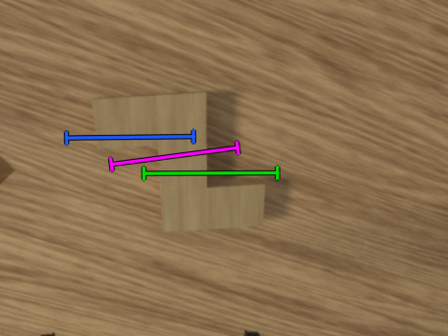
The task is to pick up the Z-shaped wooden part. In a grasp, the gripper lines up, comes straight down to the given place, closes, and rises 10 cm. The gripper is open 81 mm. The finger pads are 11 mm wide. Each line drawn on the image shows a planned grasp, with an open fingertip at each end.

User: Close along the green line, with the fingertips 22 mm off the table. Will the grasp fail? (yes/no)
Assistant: yes
